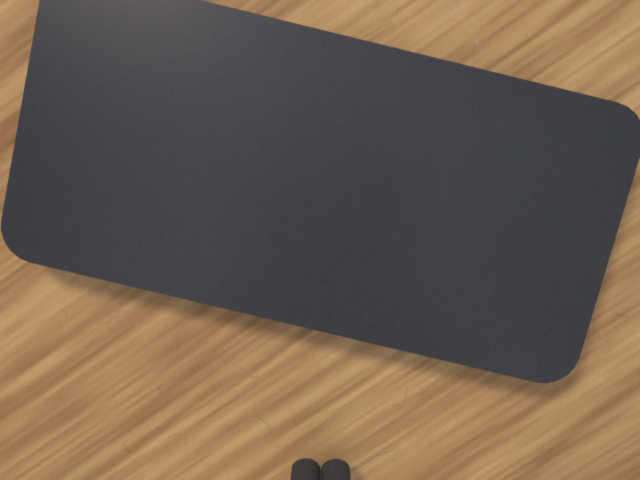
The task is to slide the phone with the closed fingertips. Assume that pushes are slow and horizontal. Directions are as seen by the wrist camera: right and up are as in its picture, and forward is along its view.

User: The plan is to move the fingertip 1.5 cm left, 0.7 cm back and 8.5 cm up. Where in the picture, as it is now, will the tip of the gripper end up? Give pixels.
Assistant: (255, 125)

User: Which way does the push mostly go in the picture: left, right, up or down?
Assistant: up

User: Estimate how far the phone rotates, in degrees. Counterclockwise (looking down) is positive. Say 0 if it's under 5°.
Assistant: -21

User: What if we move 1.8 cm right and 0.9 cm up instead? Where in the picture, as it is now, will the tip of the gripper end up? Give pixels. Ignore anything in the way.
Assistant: (392, 434)
